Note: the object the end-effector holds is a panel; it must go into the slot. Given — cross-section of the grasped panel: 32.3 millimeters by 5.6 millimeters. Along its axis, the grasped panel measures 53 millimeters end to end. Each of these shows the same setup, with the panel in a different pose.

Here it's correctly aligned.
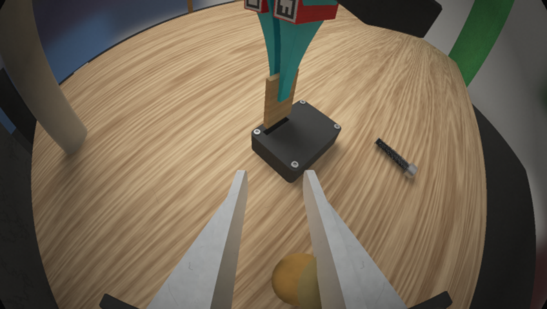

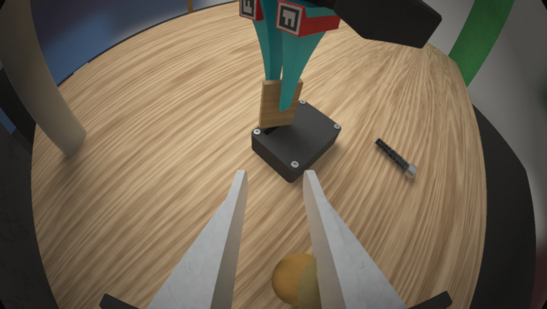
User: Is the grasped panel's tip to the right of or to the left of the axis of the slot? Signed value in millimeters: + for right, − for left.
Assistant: -1.6

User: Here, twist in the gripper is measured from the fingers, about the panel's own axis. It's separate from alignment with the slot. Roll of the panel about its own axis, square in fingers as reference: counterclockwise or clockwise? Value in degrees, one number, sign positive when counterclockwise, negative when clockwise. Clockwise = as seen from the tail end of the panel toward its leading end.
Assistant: -29

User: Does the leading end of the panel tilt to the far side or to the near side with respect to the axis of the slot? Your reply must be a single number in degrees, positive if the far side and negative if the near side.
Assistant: +2

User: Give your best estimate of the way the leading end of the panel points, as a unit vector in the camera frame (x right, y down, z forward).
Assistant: [-0.12, 0.51, 0.85]

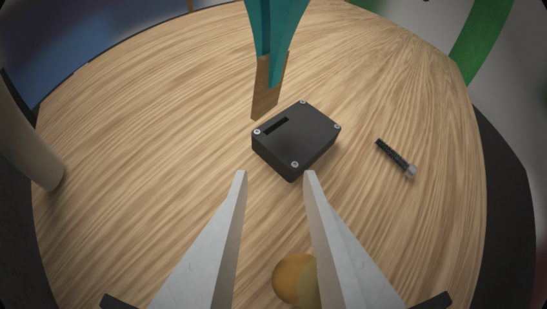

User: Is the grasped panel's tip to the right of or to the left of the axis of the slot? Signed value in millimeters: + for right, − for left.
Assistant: -12.4

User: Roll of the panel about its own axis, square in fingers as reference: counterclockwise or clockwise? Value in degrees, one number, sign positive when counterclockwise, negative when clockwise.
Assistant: 0

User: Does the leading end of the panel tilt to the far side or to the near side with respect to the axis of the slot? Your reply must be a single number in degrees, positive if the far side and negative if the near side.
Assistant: -6

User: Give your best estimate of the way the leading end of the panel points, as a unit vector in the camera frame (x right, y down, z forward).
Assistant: [-0.17, 0.62, 0.76]

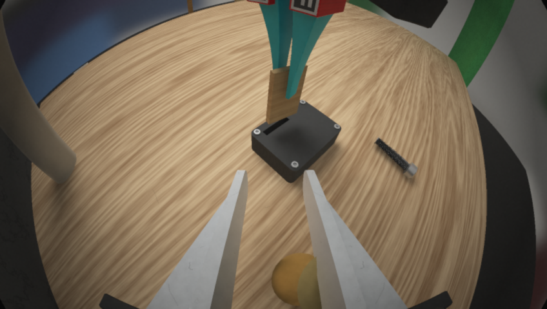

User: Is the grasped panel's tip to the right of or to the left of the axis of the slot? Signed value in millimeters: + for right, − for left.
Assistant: +3.8

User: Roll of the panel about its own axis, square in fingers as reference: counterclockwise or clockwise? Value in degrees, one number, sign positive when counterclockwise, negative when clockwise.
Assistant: -19

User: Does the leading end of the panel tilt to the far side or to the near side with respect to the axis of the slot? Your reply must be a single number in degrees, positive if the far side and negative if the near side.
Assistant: -1

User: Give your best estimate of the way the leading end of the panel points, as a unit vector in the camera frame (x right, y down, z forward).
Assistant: [-0.09, 0.57, 0.82]

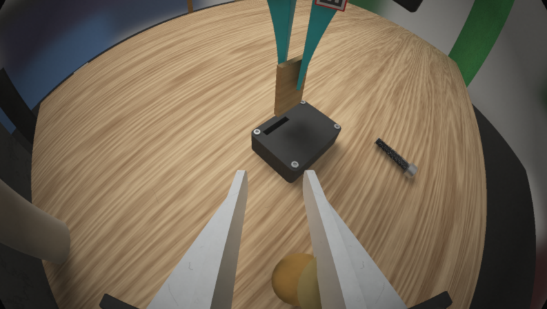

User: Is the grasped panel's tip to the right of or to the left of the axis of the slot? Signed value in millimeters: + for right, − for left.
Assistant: +8.5

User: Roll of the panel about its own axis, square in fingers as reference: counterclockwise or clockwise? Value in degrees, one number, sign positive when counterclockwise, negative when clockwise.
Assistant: -31

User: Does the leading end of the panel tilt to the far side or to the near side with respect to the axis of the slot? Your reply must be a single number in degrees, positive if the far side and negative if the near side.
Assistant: +3

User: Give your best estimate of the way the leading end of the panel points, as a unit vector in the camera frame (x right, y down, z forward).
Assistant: [-0.04, 0.52, 0.85]

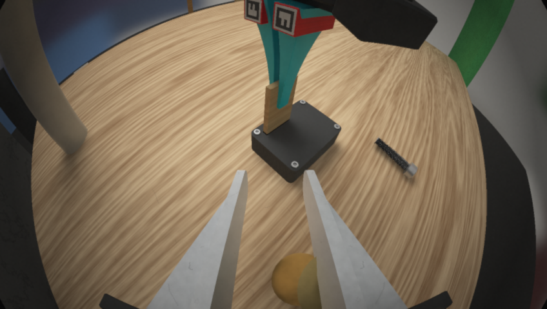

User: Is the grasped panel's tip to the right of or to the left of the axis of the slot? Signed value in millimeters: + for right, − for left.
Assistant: +0.2

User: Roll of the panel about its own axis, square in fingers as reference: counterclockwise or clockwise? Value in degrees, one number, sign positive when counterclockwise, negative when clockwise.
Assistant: 0

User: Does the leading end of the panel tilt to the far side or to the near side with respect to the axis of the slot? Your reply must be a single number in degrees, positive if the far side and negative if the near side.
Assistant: 0

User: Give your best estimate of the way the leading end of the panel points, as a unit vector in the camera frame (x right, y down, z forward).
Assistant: [-0.08, 0.55, 0.83]
